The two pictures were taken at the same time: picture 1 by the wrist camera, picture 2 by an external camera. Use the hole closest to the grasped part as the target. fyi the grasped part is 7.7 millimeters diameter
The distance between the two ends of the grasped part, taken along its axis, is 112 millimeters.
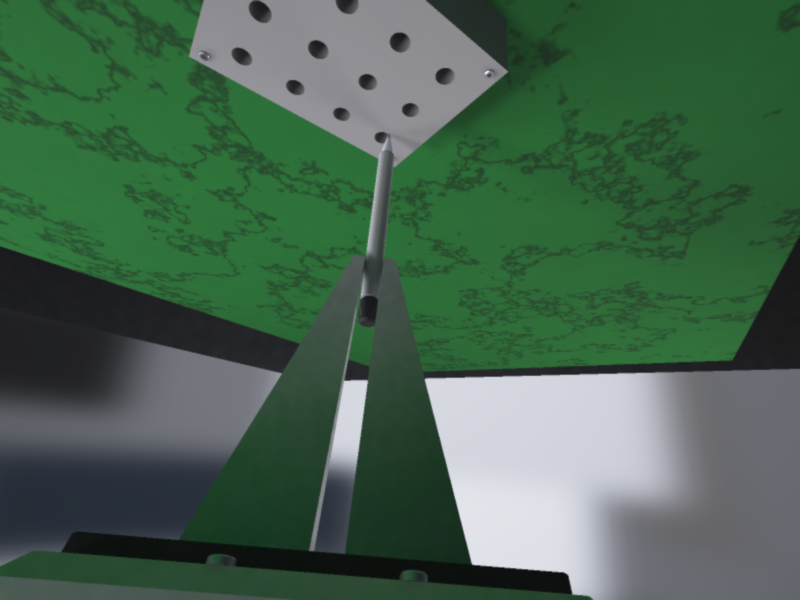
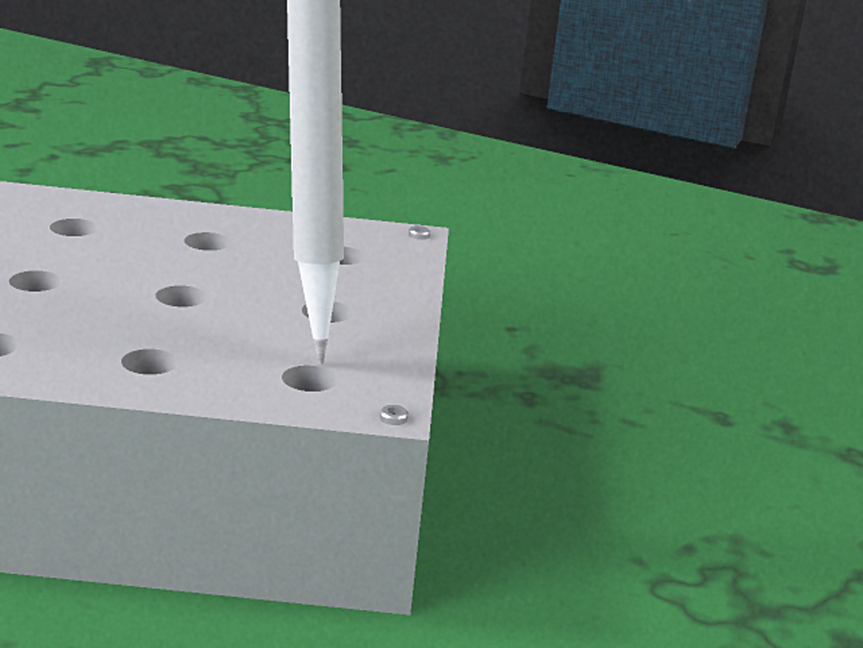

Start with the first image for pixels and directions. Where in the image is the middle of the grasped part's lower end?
(389, 134)
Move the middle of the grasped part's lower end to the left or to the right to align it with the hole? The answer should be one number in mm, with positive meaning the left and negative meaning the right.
3.5
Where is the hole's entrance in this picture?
(382, 137)
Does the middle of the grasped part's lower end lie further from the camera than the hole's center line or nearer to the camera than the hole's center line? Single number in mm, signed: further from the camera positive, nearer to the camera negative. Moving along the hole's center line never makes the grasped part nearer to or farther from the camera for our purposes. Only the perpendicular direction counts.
-3.7
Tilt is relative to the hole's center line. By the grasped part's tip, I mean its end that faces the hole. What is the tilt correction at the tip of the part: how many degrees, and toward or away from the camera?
10° toward the camera
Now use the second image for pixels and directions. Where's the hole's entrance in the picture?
(309, 378)
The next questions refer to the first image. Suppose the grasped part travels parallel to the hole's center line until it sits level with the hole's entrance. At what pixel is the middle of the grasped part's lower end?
(389, 133)
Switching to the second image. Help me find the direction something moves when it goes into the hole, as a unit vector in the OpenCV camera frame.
[-0.09, 0.90, 0.43]
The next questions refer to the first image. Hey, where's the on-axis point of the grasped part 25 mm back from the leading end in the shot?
(385, 167)
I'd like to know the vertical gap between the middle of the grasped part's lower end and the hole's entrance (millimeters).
0.2
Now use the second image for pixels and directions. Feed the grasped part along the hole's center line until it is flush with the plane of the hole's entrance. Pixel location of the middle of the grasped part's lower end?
(321, 364)
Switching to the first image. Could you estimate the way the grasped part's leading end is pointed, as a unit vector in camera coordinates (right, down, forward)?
[0.06, -0.86, 0.50]
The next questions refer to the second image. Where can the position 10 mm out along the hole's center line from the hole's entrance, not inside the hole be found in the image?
(313, 319)
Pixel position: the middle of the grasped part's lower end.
(321, 363)
